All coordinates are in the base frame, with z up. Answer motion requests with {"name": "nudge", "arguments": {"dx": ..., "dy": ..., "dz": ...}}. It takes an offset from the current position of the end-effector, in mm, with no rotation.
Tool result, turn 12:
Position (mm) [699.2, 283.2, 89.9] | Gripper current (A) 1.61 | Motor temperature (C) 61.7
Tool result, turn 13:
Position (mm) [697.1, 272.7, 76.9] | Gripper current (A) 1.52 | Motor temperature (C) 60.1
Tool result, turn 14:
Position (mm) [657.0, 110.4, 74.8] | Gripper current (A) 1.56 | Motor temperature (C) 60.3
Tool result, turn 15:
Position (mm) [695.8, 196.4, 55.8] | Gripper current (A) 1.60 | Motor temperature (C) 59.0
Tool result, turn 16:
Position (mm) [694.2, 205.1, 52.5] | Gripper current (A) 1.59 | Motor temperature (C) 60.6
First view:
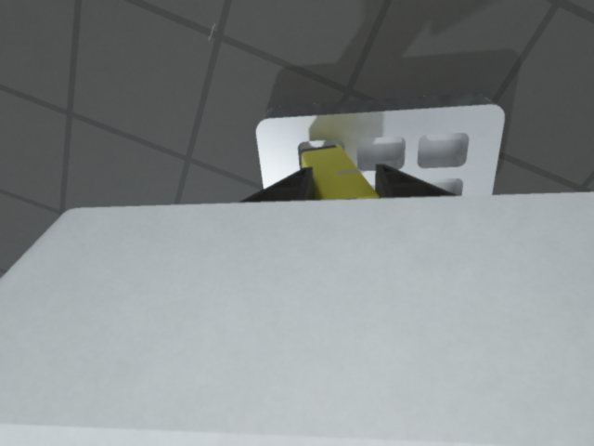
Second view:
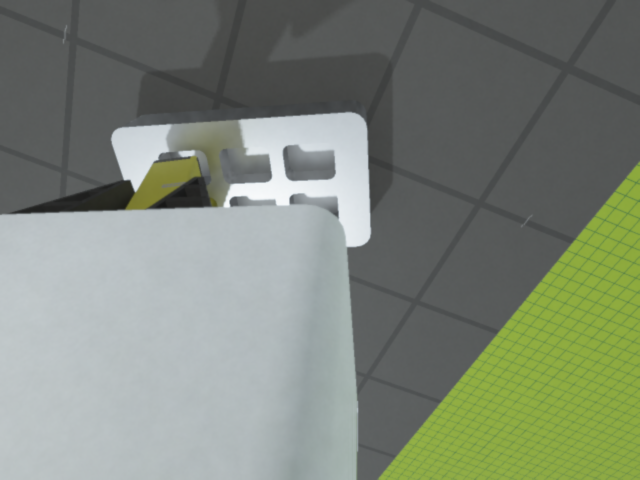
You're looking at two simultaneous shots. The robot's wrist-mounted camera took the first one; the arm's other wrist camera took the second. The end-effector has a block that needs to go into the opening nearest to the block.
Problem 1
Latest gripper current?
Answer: 1.59 A
